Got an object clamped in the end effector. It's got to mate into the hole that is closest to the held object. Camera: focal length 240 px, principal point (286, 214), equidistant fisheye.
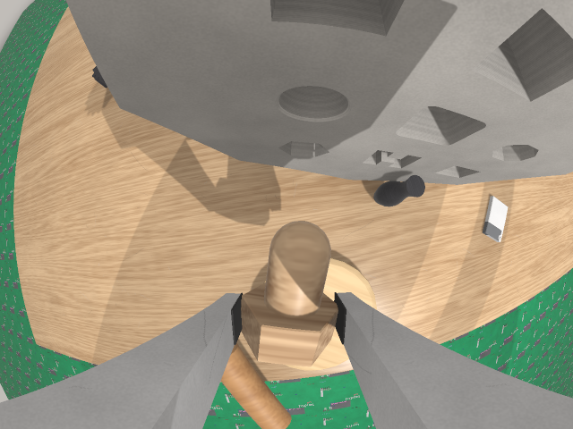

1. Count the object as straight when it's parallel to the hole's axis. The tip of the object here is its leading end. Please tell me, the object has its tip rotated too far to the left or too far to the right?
Too far to the right.
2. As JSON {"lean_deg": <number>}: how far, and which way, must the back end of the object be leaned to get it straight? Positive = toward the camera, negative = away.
{"lean_deg": 14.7}
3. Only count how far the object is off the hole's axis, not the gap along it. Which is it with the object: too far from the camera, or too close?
Too far from the camera, 13.9 mm.
